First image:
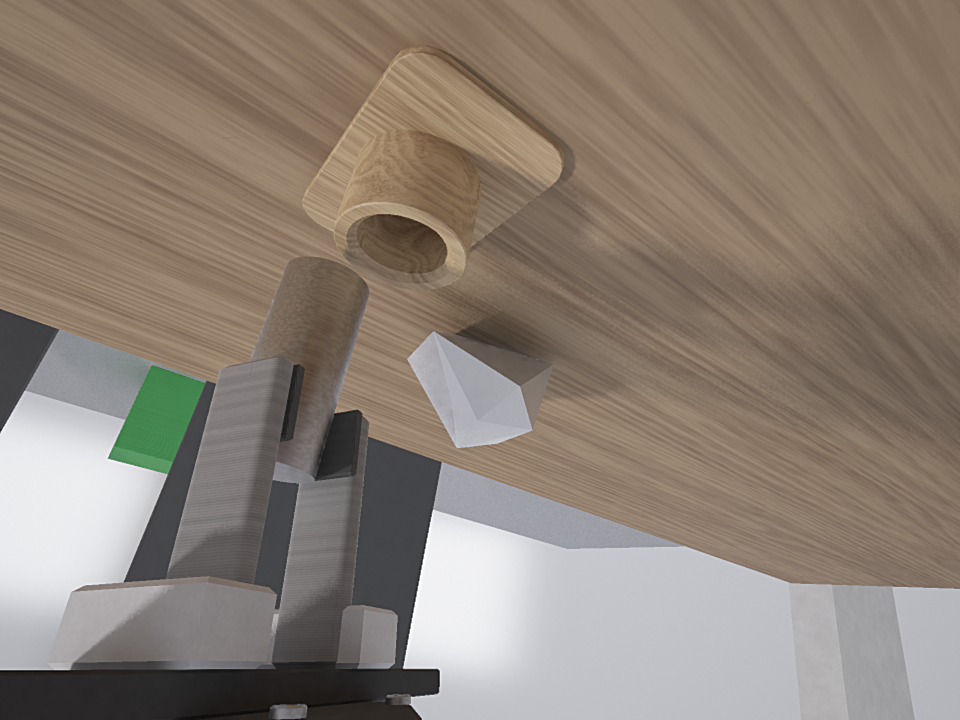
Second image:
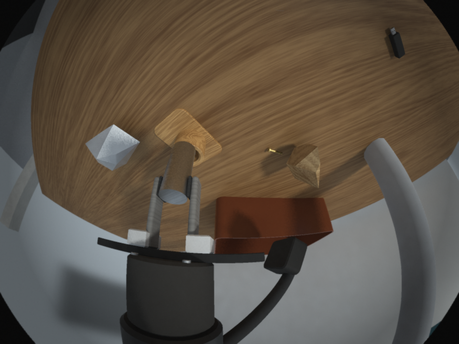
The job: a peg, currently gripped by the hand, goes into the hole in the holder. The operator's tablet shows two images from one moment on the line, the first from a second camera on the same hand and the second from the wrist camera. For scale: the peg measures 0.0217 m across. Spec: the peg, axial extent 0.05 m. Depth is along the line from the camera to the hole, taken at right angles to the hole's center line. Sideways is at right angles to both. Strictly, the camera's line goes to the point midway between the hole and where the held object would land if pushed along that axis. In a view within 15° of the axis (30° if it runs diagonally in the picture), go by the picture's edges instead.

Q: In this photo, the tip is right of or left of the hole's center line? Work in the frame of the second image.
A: Left
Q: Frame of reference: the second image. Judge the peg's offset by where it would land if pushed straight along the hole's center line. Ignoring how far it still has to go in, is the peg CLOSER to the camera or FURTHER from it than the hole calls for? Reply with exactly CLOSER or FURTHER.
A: CLOSER
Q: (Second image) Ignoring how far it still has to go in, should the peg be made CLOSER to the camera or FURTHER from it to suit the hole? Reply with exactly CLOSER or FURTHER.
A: FURTHER
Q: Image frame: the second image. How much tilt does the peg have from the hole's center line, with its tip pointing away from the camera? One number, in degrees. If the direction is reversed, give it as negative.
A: 0
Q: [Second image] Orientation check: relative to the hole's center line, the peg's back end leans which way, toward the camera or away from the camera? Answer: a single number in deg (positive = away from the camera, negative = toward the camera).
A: 0
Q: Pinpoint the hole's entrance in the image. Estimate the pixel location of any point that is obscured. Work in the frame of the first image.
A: [400, 251]
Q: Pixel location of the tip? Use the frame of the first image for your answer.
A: [327, 282]
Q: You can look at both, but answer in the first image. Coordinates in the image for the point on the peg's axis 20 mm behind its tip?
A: [305, 350]
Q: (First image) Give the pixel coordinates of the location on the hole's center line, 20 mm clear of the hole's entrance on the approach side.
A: [382, 317]
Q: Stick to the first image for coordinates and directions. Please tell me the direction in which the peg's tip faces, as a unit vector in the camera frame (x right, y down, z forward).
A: [0.16, -0.89, 0.43]
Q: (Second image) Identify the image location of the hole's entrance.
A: [187, 156]
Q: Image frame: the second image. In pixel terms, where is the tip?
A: [184, 150]
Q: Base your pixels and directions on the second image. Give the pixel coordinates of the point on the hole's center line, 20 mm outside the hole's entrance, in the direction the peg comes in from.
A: [184, 171]
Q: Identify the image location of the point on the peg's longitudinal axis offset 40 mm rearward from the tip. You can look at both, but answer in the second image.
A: [175, 186]
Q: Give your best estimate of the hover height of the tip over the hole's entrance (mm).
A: 9.7 mm
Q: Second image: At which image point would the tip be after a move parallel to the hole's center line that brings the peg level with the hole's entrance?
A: [185, 143]
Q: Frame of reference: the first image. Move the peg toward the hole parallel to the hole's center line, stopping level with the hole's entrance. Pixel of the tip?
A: [337, 253]
